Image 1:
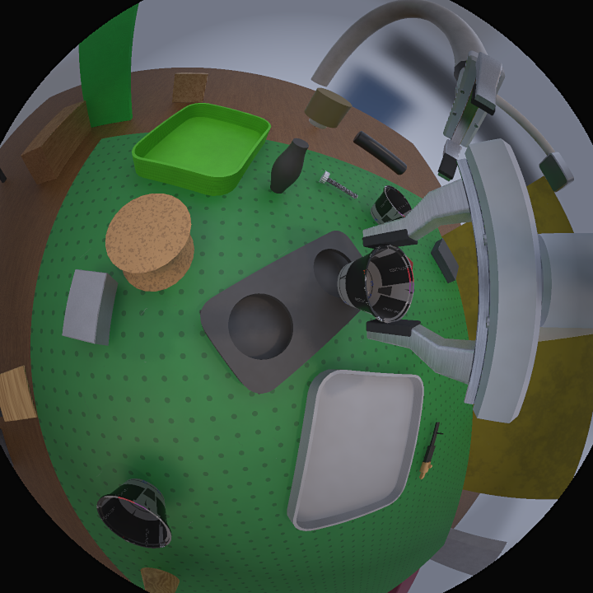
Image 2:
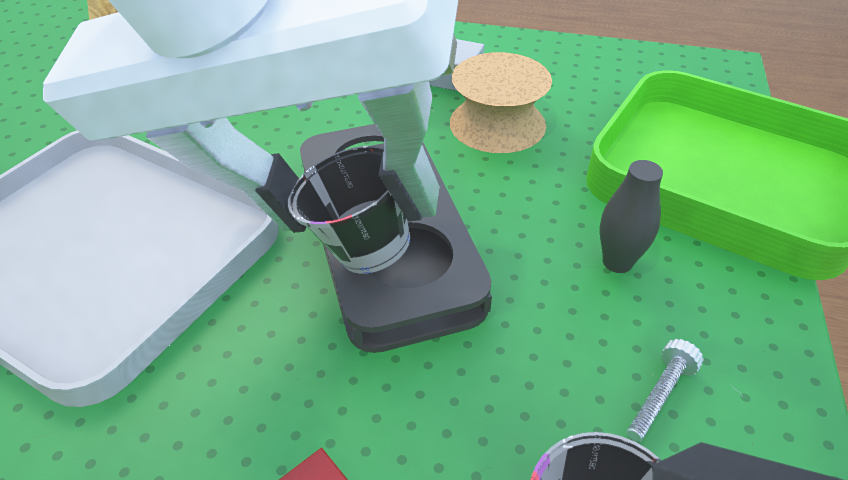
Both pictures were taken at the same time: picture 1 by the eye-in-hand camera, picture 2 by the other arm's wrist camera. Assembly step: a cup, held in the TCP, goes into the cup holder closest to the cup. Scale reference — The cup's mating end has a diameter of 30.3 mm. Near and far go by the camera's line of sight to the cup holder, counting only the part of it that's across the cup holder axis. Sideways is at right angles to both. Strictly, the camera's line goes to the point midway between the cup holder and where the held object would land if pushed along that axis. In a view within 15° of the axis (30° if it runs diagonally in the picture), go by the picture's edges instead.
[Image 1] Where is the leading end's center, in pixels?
(354, 284)
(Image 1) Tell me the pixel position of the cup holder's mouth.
(336, 272)
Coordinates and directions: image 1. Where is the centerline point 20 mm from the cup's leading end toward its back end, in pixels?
(375, 283)
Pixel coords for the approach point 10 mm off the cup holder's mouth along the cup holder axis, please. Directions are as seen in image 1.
(344, 267)
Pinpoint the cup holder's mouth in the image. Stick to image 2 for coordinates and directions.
(408, 253)
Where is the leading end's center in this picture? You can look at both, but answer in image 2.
(375, 246)
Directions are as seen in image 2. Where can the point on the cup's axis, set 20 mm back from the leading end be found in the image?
(357, 210)
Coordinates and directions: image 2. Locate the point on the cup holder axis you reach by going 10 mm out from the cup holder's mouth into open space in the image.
(407, 237)
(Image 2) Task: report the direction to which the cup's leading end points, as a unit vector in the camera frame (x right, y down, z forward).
[0.30, 0.70, 0.65]
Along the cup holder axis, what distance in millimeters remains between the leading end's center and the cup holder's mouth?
8.6 mm
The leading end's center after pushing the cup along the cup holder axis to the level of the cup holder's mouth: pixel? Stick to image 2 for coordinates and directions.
(376, 260)
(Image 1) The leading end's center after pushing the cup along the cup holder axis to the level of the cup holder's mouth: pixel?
(347, 288)
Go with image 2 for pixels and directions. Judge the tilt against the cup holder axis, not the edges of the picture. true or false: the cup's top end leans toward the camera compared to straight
false
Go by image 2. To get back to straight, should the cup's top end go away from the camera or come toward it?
Toward
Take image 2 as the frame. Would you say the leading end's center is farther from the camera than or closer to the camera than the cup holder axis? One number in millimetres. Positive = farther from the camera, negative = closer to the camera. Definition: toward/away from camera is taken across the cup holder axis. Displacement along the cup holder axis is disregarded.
-2.7
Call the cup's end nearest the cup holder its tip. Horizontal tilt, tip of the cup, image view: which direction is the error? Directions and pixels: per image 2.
Right
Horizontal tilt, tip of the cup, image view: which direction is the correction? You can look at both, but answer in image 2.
Left
